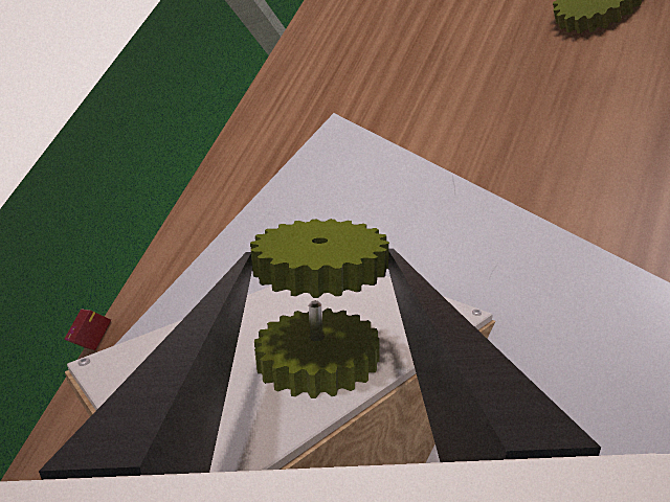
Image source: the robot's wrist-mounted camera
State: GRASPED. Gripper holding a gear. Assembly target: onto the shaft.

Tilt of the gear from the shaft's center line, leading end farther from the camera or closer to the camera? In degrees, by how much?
2° farther
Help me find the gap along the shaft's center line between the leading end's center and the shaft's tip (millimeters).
16.9
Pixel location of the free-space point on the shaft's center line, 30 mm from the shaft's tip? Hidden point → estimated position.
(311, 231)
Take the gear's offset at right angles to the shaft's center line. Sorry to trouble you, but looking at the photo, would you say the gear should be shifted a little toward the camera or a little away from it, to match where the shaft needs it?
away
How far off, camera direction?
2.9 mm too close to the camera.
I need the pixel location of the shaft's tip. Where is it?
(315, 302)
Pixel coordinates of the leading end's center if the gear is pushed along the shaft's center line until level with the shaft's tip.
(322, 305)
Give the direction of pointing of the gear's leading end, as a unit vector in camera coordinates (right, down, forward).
[0.01, 0.92, 0.38]
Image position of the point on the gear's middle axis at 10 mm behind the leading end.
(319, 241)
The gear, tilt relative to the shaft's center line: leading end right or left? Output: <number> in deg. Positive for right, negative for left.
-1
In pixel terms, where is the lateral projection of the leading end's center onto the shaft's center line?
(312, 263)
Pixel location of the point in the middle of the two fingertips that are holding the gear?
(319, 255)
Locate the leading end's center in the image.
(320, 265)
